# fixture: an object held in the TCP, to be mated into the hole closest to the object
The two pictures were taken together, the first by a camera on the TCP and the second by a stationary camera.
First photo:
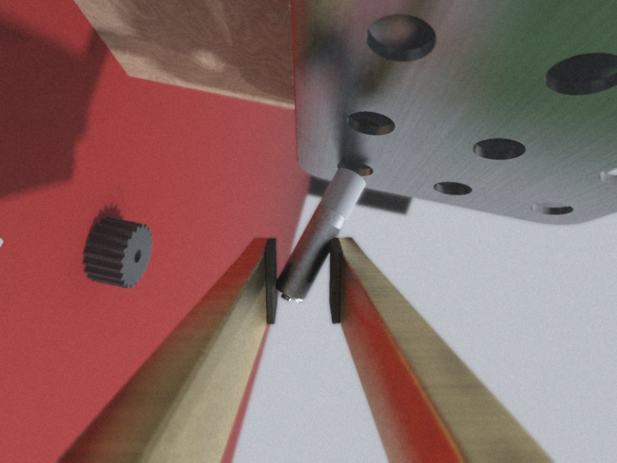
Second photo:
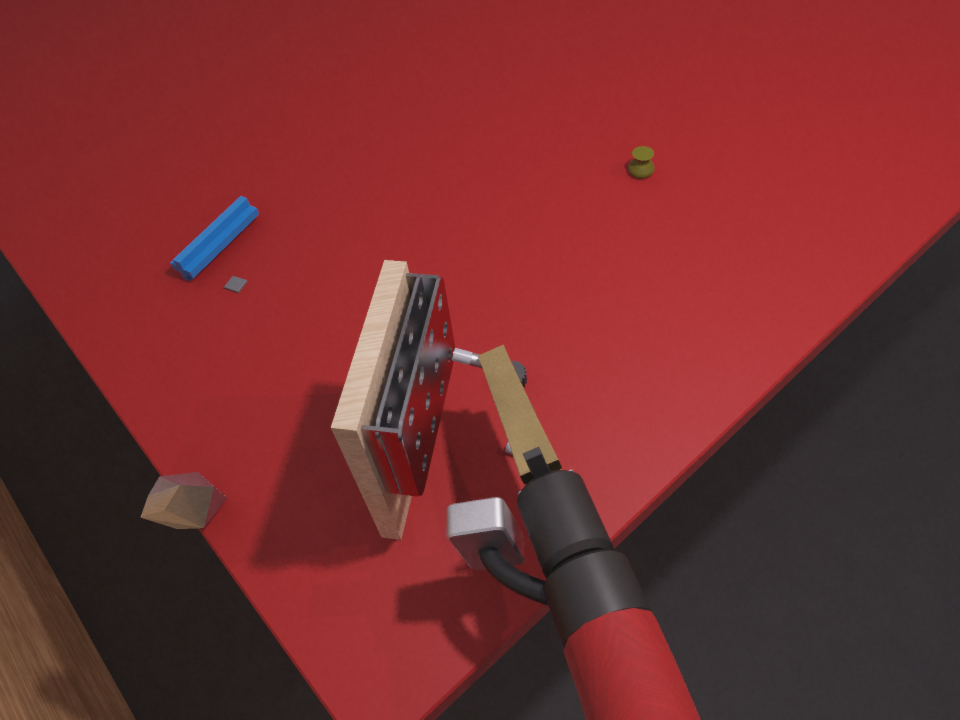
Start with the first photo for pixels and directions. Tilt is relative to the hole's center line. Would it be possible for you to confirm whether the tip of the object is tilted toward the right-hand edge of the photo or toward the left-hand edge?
It is tilted toward the right-hand edge.

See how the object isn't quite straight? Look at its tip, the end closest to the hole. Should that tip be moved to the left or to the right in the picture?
Left

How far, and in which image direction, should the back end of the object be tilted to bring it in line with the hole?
16° to the right
